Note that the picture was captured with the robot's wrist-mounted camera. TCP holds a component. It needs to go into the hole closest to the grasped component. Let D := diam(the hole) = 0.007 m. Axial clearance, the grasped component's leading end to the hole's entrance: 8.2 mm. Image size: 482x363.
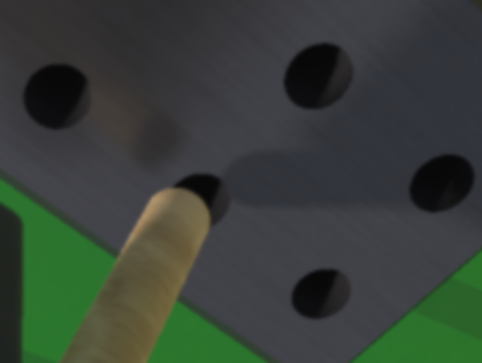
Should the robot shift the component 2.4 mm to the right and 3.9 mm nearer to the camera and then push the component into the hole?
No. That move goes the wrong way. Swing the component's tail end 19.8 degrees to the right and 7.8 degrees further from the camera, pivoting on its tip. Move the component 2.4 mm to the right and 3.9 mm further from the camera. Then guide it straight in.
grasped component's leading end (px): [178, 216]
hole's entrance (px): [198, 202]
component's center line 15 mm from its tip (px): [139, 291]
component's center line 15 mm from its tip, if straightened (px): [199, 298]
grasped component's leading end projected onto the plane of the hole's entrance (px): [168, 178]
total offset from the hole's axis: 4.5 mm
